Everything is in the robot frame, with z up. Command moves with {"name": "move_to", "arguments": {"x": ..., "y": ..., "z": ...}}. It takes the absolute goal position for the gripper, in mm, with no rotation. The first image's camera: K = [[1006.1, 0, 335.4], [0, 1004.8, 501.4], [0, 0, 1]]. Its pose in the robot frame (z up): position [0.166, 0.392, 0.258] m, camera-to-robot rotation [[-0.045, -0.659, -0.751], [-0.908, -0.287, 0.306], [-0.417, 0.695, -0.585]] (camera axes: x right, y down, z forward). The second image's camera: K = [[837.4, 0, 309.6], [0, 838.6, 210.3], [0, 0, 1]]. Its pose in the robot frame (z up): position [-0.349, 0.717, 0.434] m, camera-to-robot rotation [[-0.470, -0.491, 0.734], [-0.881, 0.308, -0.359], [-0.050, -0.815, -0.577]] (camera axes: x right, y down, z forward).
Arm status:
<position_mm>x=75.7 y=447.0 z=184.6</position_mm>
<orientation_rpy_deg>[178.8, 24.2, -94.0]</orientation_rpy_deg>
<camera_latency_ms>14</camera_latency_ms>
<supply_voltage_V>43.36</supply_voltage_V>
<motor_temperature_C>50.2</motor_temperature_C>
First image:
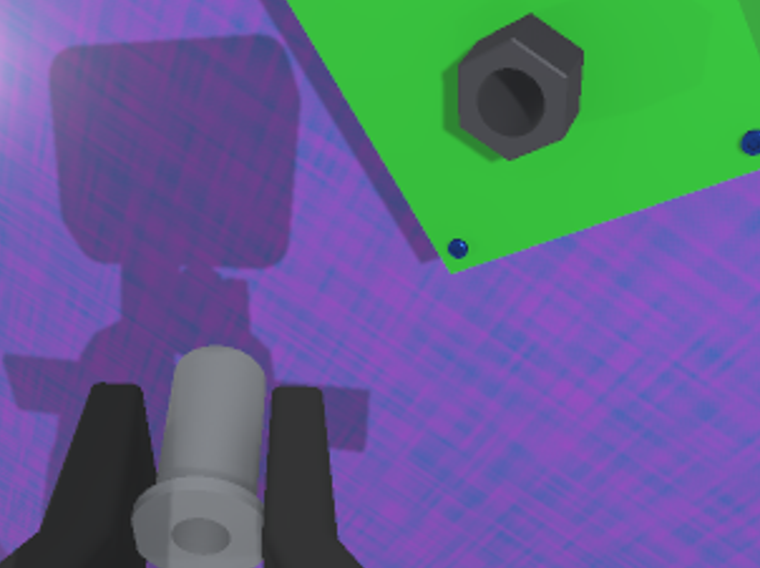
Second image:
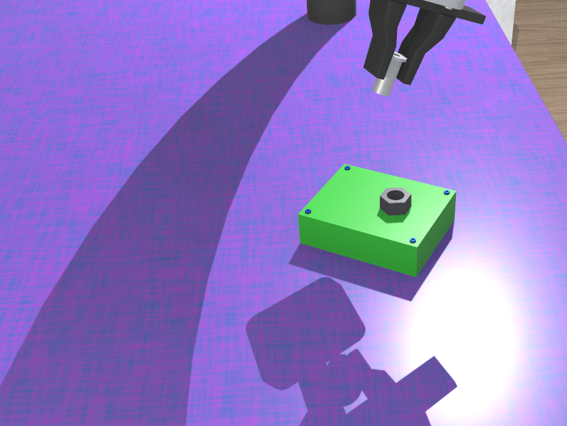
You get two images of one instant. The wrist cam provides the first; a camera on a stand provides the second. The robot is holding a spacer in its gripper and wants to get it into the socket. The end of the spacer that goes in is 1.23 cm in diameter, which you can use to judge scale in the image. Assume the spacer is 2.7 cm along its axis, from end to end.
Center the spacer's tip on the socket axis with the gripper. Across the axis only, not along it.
{"name": "move_to", "arguments": {"x": 74.9, "y": 434.8, "z": 184.6}}
